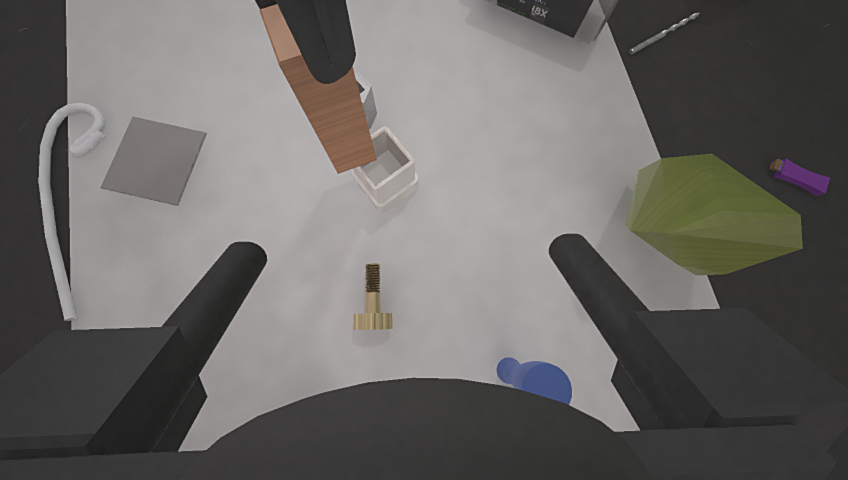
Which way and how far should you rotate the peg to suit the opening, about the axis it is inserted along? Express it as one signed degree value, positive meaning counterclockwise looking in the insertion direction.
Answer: +16°
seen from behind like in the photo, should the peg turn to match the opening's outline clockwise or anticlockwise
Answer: anticlockwise
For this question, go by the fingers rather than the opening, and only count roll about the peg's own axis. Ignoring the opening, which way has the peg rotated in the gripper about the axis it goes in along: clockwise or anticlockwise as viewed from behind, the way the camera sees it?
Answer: clockwise
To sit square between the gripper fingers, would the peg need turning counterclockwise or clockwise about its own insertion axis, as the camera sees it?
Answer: Counterclockwise
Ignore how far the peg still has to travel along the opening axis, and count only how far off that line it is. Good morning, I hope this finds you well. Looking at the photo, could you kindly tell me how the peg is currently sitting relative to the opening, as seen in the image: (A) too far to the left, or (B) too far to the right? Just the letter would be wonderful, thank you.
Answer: A
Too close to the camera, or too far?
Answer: Too far.
